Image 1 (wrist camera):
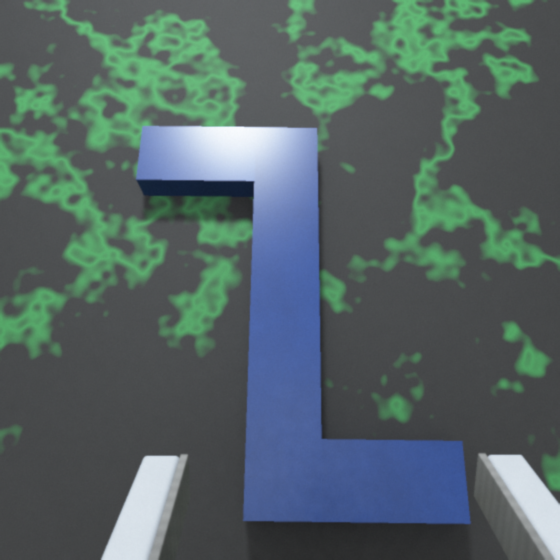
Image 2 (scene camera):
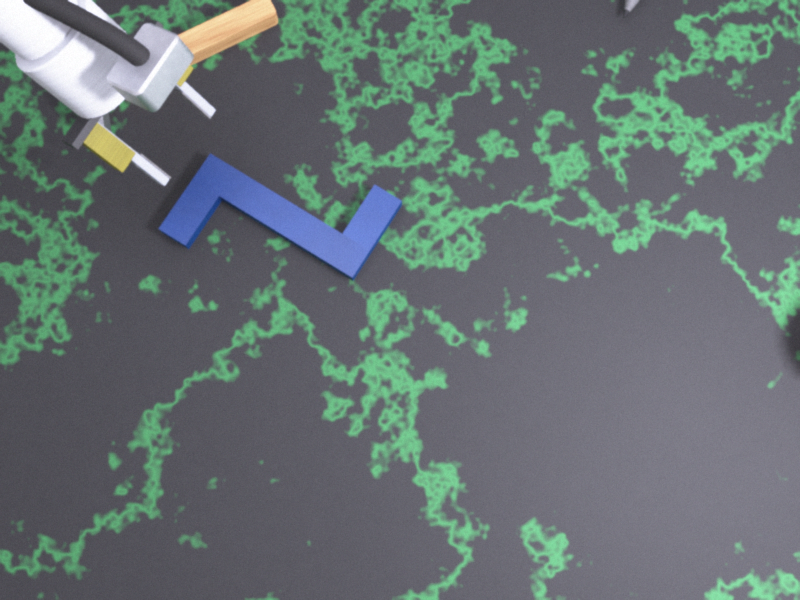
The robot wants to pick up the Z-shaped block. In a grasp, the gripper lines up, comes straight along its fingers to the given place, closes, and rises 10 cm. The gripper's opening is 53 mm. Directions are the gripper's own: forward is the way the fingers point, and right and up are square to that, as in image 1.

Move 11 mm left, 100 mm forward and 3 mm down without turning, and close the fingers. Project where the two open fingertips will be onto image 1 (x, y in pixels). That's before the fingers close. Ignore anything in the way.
(202, 315) and (347, 314)

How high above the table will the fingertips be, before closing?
24 mm

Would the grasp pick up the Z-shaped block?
No

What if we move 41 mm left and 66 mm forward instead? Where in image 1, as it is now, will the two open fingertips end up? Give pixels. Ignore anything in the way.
(91, 342) and (265, 342)

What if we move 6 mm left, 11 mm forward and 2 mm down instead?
(170, 448) and (426, 447)

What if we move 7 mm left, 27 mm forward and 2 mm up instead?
(175, 397) and (403, 397)
